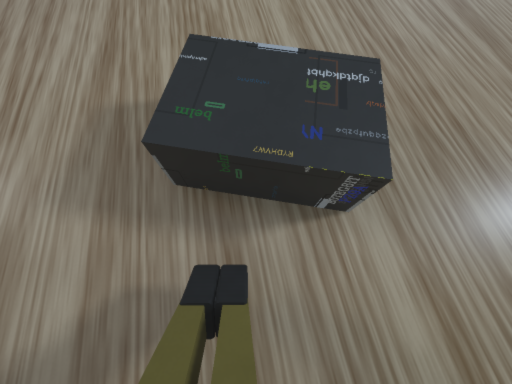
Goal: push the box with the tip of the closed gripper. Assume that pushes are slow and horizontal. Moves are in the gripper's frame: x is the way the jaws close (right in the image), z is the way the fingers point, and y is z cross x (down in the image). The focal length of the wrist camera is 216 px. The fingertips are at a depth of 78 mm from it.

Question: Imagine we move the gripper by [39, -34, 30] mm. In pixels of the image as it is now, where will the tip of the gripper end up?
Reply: [313, 171]

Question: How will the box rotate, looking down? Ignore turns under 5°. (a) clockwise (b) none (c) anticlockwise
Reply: c
